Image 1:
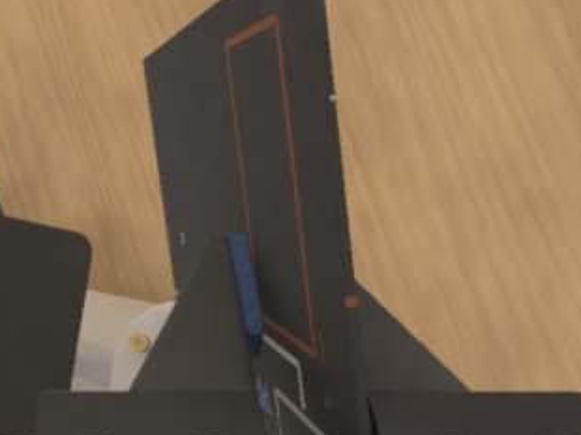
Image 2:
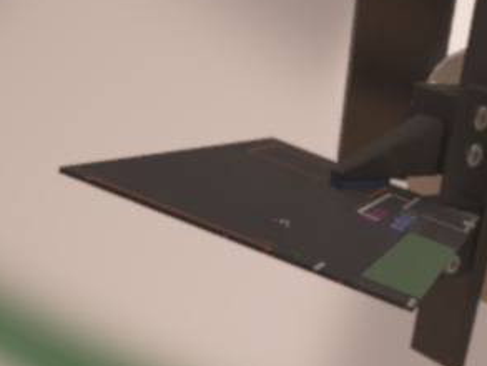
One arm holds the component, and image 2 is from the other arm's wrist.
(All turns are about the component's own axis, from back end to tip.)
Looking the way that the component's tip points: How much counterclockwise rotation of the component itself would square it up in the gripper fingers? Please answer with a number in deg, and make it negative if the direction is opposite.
-9
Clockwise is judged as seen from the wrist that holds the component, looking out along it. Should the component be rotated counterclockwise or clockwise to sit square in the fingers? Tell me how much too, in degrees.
9 deg clockwise
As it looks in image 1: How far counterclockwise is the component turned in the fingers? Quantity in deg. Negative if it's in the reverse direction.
9
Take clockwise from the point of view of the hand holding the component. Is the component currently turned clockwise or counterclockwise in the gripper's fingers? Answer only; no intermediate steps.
counterclockwise
